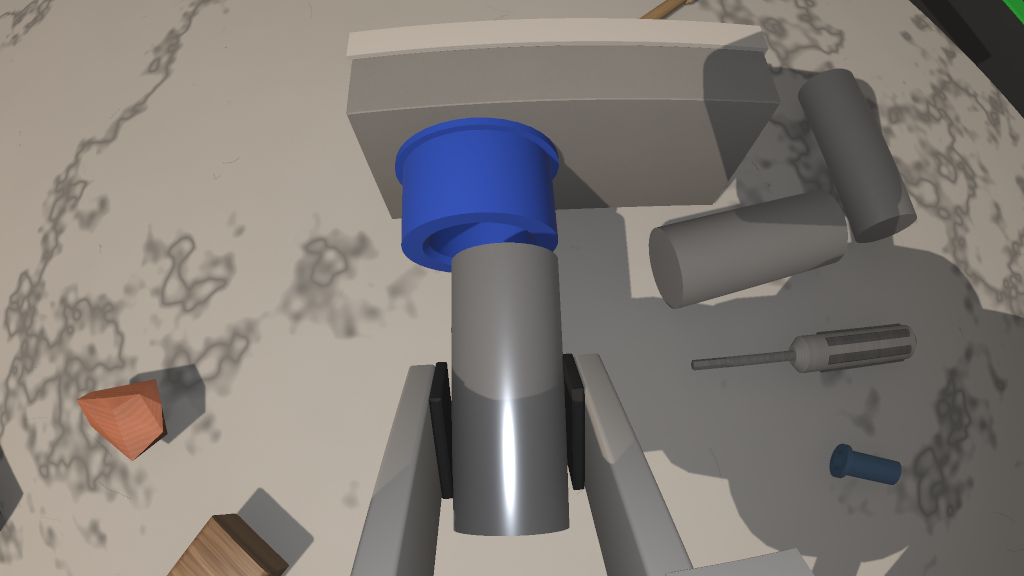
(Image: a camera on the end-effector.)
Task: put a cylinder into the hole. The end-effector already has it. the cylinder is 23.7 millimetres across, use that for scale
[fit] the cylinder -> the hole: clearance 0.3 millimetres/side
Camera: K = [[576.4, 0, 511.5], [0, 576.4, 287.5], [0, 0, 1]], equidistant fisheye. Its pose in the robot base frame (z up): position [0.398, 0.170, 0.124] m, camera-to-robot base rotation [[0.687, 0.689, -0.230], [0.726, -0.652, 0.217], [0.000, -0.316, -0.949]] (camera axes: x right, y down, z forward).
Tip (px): (504, 262)
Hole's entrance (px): (479, 246)
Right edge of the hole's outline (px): (530, 244)
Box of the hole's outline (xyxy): [428, 225, 530, 265]
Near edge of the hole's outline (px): (477, 225)
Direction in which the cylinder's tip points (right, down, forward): [-0.03, -0.95, 0.30]
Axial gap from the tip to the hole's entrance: 0.0066 m
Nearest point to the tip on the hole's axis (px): (481, 273)
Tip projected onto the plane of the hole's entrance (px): (503, 235)
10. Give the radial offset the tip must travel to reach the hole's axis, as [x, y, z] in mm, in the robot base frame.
[-3.6, -4.3, -6.2]
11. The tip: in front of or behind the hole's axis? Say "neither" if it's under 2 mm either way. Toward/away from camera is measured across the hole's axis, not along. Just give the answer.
In front
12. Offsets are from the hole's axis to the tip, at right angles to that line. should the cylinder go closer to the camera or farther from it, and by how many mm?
farther from the camera, 6.3 mm
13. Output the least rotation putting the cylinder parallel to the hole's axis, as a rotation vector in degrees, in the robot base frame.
[-1, -1, 2]
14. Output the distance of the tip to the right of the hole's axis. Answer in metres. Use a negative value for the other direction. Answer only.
0.0055
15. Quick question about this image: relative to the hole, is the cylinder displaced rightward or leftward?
It's displaced rightward.
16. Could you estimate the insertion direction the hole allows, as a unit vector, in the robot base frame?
[-0.76, 0.65, 0.00]
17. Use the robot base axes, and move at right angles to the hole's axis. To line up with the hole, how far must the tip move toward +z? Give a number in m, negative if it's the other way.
-0.0062
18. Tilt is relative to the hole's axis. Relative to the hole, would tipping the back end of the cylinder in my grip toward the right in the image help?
Yes
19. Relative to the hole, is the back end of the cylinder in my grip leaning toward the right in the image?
No
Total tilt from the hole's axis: 2°
